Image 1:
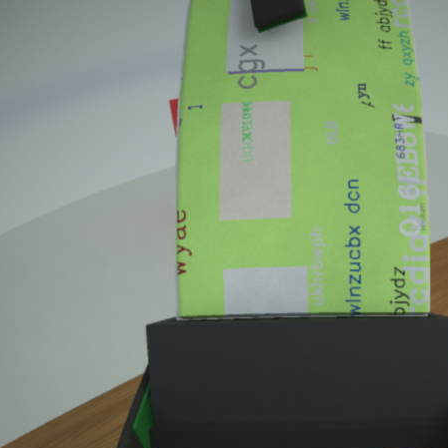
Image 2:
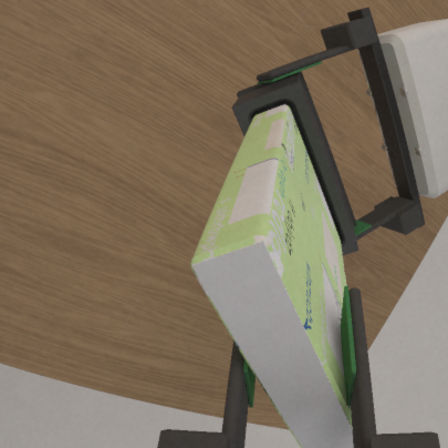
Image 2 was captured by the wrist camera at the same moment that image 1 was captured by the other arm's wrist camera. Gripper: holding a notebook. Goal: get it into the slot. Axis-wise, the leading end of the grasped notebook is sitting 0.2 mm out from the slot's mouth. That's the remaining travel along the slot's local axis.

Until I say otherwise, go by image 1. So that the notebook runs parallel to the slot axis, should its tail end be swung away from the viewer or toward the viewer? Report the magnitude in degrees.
0°
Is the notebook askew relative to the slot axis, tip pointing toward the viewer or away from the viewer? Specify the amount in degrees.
0°
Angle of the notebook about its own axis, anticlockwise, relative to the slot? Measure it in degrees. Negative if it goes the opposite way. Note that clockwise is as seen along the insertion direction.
0
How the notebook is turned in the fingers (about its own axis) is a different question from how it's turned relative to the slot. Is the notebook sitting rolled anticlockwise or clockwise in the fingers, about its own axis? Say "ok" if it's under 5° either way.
Anticlockwise
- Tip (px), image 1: (304, 315)
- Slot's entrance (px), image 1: (304, 315)
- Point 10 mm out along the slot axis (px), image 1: (303, 281)
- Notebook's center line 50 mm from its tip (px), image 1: (301, 150)
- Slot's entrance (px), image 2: (299, 182)
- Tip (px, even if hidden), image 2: (299, 183)
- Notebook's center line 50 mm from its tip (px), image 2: (298, 235)
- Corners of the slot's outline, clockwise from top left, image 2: (247, 114), (290, 98), (345, 245), (308, 256)
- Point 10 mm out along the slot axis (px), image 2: (299, 191)
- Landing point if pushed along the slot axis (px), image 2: (299, 183)
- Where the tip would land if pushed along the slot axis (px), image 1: (304, 315)
